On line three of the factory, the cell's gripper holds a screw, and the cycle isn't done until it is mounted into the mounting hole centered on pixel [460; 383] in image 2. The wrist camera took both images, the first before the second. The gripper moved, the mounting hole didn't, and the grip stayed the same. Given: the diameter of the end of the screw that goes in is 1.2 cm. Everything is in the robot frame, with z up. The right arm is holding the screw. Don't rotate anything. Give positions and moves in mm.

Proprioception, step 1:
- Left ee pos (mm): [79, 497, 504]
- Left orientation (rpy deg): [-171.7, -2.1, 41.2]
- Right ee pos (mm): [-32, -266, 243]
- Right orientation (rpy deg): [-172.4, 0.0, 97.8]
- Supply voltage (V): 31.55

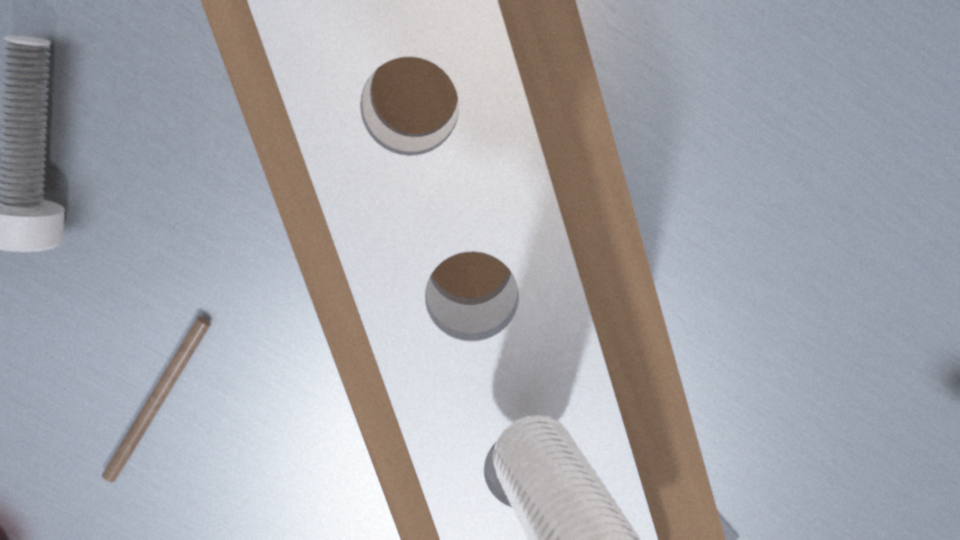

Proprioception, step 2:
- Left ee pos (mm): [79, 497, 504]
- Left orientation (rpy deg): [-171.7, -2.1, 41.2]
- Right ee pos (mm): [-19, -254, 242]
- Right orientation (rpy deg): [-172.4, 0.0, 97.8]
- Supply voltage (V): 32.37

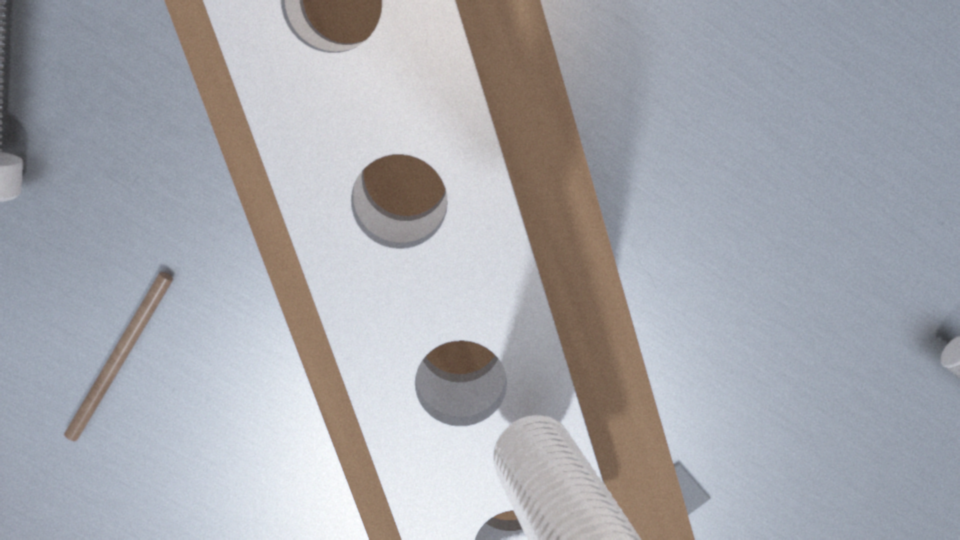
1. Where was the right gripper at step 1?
[-32, -266, 243]
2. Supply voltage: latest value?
32.37 V
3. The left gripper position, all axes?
[79, 497, 504]
